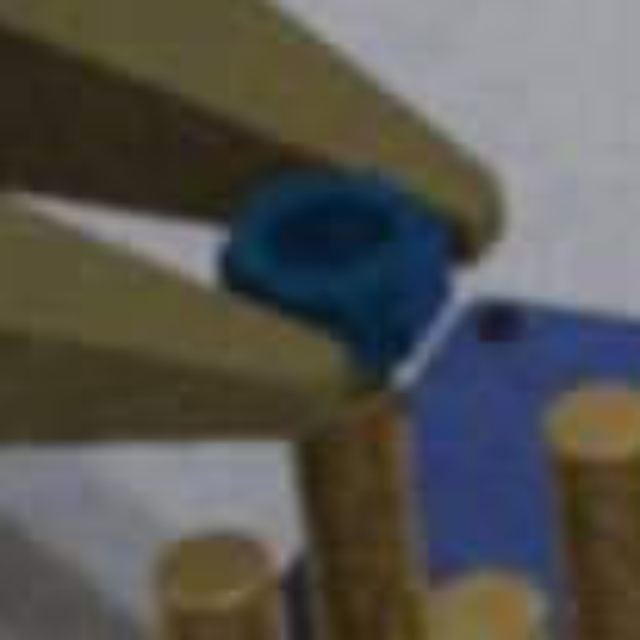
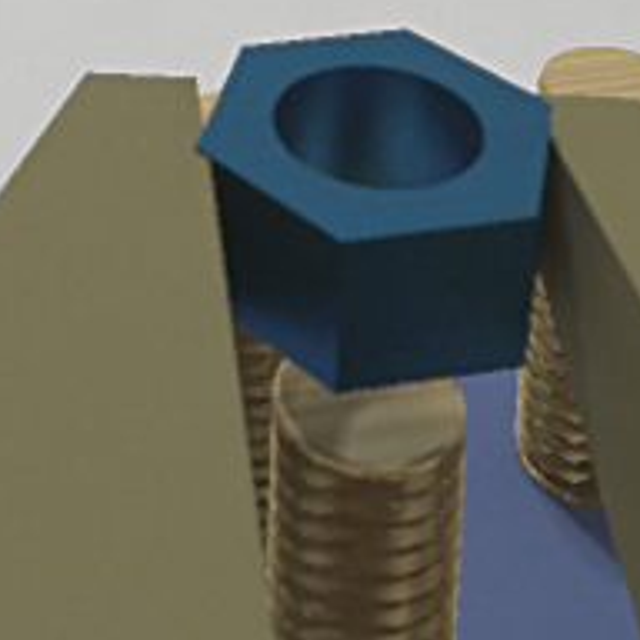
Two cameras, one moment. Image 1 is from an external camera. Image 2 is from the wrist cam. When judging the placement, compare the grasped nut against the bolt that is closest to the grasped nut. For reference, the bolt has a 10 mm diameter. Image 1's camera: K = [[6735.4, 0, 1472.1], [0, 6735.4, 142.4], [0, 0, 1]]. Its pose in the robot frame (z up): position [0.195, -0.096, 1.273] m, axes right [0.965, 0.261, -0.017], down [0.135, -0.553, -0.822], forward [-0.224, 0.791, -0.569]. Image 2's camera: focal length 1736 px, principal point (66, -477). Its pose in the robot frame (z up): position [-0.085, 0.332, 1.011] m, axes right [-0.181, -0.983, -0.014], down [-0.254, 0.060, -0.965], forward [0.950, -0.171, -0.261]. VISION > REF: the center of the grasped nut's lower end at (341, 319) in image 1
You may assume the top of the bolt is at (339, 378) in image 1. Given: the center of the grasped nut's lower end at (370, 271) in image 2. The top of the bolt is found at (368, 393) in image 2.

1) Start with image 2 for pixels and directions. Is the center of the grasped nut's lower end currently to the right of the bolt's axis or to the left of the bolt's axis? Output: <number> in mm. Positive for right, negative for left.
-0.2

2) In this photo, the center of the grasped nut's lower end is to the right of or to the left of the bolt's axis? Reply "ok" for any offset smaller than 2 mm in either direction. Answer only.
ok

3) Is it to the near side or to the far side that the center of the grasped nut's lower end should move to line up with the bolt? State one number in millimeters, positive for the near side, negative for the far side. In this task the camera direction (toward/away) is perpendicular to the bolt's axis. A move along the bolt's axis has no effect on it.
+1.1

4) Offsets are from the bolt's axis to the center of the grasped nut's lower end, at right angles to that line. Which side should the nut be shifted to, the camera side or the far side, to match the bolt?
The camera side, 1.1 mm.

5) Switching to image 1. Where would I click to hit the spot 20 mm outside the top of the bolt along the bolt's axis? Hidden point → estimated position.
(311, 177)

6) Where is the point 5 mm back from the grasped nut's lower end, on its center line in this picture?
(334, 269)

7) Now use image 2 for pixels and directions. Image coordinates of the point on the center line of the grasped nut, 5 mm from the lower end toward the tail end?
(374, 185)

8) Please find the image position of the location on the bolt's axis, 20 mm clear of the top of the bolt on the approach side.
(381, 44)

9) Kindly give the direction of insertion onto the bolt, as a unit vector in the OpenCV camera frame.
[0.01, 0.97, 0.26]

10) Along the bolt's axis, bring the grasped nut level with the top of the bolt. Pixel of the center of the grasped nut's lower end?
(366, 376)

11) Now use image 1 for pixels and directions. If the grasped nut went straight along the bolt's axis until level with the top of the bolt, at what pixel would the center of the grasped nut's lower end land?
(350, 381)
